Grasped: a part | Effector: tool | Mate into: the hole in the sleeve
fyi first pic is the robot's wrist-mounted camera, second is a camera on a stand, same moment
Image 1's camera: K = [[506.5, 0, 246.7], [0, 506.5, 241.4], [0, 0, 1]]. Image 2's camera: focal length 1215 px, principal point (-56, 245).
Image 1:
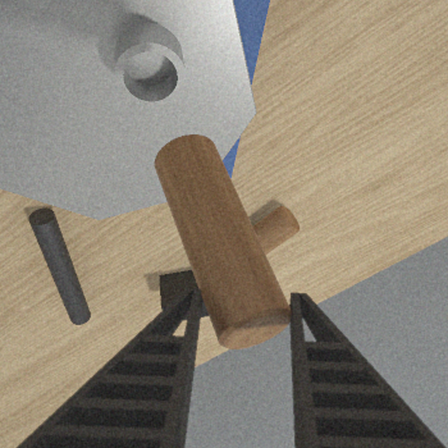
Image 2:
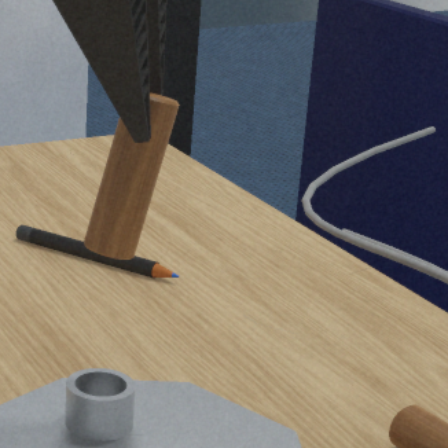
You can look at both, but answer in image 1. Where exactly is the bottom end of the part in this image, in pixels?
(184, 155)

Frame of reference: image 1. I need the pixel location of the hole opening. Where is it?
(150, 77)

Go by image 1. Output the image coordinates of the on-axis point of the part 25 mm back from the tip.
(216, 232)

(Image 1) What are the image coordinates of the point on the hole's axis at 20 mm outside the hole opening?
(153, 111)

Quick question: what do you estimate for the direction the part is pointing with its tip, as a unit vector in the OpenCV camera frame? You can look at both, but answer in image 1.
[-0.36, -0.80, 0.49]

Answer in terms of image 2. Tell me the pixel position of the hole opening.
(100, 384)

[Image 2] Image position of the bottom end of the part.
(108, 252)

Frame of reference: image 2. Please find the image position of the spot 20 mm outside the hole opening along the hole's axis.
(103, 328)

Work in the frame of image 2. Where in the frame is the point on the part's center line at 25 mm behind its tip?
(130, 176)

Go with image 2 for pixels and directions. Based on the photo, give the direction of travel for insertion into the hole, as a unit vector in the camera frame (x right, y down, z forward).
[0.01, 0.93, 0.37]

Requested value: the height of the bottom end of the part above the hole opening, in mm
43.5

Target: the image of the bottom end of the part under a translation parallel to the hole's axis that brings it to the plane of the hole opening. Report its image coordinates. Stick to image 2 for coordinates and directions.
(102, 373)

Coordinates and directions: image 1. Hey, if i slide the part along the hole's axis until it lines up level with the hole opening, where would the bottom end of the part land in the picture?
(173, 73)

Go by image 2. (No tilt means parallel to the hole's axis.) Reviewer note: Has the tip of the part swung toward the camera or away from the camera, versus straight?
The tip has swung 10° toward the camera.

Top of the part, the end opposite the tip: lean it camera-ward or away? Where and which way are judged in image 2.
Camera-ward

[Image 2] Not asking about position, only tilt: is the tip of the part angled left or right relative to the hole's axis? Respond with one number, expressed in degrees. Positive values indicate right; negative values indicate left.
-13

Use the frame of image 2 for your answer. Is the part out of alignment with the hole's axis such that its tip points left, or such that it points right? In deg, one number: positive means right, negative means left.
-13

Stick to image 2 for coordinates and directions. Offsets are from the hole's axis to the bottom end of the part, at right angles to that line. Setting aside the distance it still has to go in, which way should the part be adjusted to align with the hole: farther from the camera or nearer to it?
Nearer
